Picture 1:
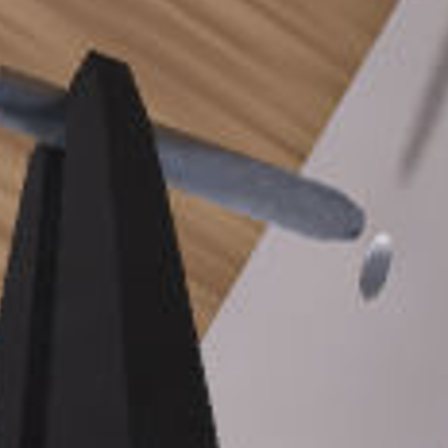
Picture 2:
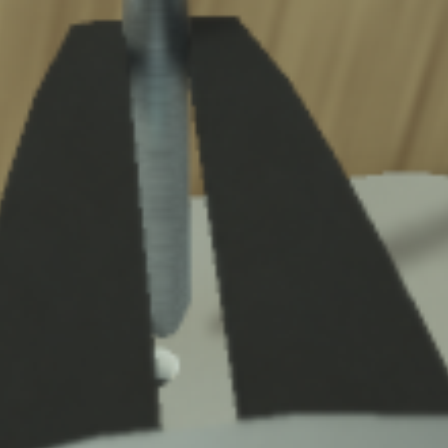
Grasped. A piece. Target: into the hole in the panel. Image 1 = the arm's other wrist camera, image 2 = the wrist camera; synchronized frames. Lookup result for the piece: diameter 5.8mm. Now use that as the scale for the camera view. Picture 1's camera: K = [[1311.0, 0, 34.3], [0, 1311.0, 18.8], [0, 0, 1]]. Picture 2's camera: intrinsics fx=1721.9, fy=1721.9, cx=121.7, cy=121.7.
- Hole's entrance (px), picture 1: (375, 267)
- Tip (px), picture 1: (356, 225)
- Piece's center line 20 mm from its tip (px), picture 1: (180, 160)
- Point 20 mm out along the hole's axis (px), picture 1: (191, 208)
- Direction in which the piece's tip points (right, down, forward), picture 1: [0.92, 0.35, 0.19]
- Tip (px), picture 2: (162, 325)
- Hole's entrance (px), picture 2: (143, 368)
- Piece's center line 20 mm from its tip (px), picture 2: (158, 157)
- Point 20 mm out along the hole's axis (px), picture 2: (118, 196)
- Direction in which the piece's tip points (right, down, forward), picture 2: [0.03, 0.84, 0.54]
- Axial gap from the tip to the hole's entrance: 3 mm
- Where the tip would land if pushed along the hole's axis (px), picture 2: (165, 349)
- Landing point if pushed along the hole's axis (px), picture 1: (382, 233)
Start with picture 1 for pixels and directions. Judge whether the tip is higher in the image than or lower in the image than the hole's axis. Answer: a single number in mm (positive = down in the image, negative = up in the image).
-3
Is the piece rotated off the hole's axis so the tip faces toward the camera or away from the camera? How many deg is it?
Away, 5.7°
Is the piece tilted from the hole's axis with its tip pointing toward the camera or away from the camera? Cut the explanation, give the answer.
Away
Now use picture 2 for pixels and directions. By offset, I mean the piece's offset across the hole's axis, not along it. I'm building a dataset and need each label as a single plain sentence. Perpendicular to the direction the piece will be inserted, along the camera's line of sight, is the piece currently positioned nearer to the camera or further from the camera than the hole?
It is positioned further from the camera.
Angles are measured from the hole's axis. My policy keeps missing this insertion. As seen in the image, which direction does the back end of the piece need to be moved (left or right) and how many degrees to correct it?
Left, 5.1 degrees
